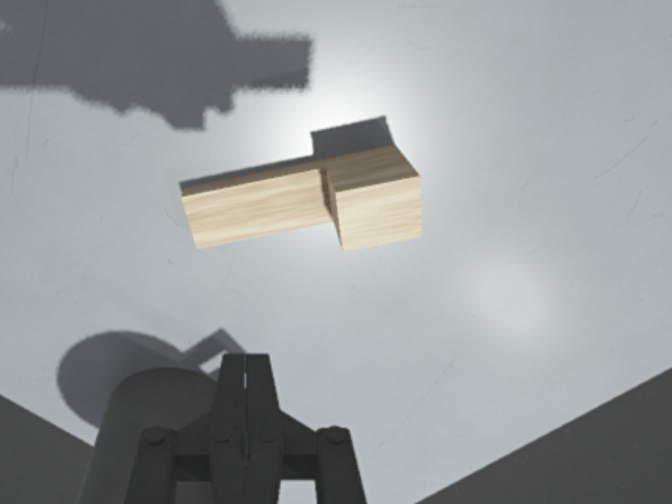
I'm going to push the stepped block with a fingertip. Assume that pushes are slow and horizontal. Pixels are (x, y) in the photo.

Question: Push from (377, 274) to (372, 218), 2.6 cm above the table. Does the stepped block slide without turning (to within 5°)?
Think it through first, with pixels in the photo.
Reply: In the photo, it goes mostly up.
The center of mass is at (329, 199). Projected to the push's height, it's at (332, 210).
The push's line passes right of the center of mass.
Pushing up, right of the center of mass, turns it counterclockwise.
Answer: No.
